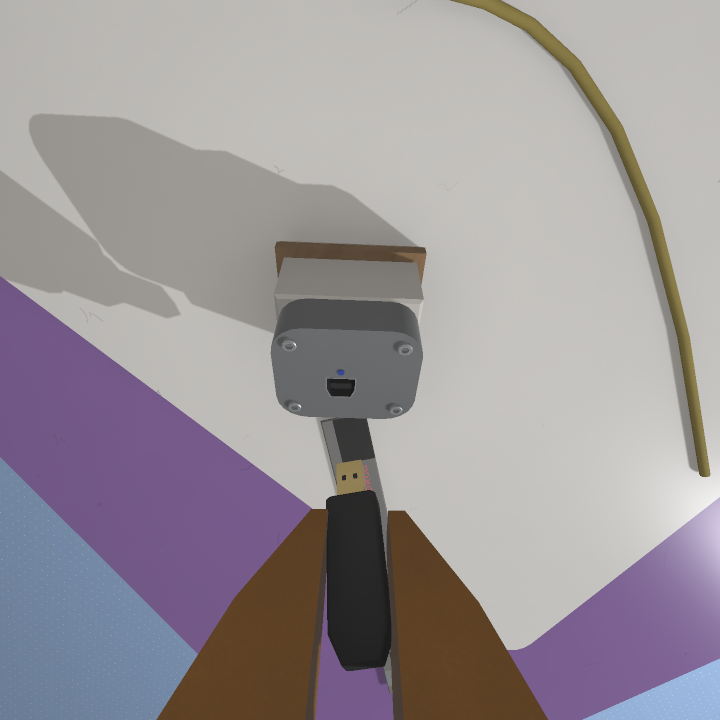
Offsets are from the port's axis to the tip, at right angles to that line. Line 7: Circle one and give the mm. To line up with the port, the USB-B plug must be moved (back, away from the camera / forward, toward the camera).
Forward, toward the camera, 24.7 mm

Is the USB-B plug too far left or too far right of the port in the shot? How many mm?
Right, 4.0 mm

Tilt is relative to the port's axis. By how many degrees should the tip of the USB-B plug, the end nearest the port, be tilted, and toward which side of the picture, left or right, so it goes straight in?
4.2° to the right

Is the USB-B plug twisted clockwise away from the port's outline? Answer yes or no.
No

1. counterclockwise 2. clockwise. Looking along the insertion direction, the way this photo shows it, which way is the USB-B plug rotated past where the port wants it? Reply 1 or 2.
1
